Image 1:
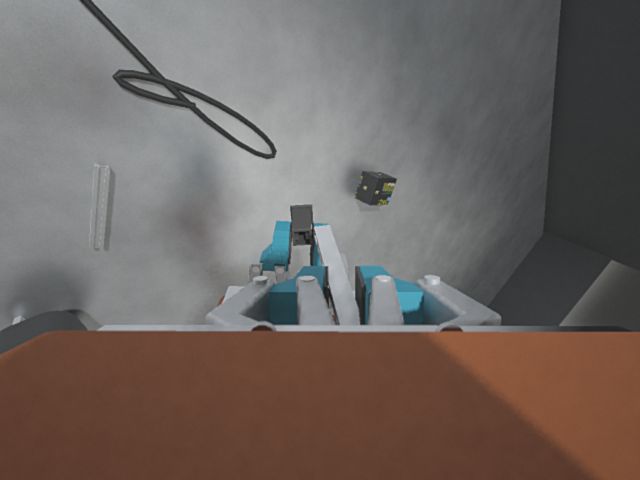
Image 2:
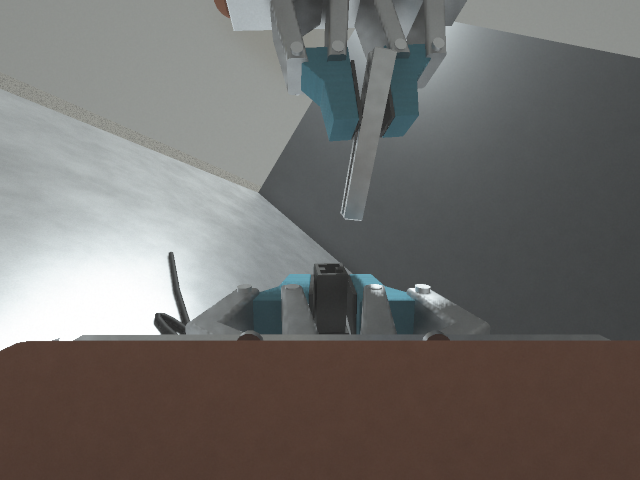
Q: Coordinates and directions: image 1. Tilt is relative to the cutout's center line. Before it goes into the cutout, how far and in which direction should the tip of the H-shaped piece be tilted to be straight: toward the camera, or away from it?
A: 4.5° away from the camera
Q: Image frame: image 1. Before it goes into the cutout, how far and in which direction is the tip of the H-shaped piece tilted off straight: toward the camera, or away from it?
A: 4.5° toward the camera
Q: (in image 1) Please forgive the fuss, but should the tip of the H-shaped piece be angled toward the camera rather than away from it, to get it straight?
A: No
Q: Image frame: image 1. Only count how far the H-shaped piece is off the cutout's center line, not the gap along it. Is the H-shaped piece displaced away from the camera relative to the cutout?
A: No
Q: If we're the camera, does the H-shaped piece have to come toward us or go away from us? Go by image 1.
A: away from us
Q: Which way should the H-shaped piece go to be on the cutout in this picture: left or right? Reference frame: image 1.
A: left
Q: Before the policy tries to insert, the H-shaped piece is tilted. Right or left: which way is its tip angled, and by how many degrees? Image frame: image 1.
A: Left, 6.4 degrees
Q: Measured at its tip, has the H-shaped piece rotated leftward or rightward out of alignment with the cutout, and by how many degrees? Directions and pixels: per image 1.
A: Leftward, 6.4°
